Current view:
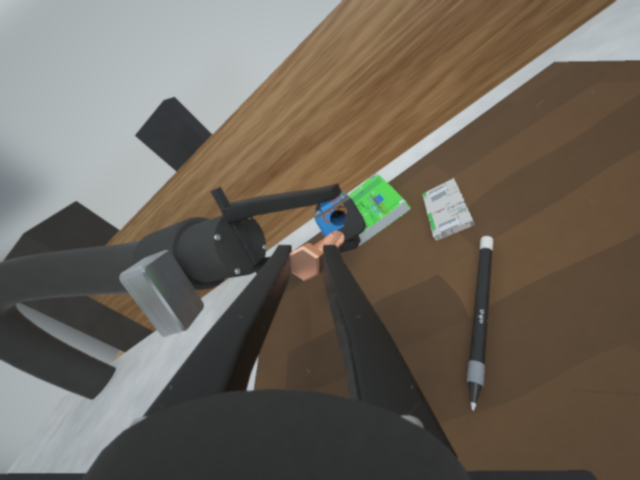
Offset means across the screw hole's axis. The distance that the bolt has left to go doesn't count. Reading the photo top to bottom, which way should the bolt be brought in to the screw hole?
Toward the top
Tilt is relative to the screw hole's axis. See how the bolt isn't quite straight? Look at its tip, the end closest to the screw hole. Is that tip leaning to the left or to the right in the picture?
Right
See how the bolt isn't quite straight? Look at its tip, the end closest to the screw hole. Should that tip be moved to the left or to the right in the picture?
Left
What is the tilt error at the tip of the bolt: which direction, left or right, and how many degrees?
Right, 22°
